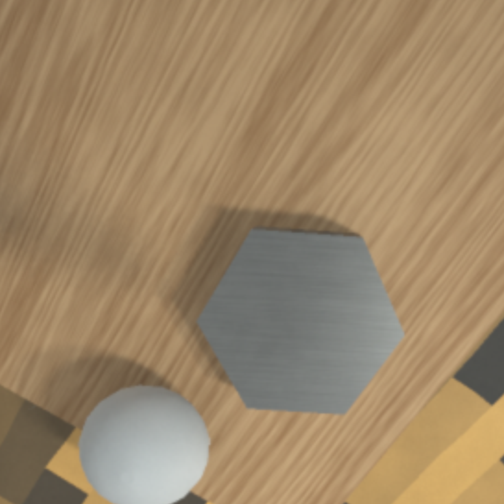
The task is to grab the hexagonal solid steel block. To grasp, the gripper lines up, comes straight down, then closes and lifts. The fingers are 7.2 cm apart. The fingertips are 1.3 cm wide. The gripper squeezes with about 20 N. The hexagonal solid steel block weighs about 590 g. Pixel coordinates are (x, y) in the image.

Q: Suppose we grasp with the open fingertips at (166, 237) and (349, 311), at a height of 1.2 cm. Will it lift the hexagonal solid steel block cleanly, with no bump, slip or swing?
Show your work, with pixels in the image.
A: Way in: a finger hits the hexagonal solid steel block at (358, 299).
Answer: No.
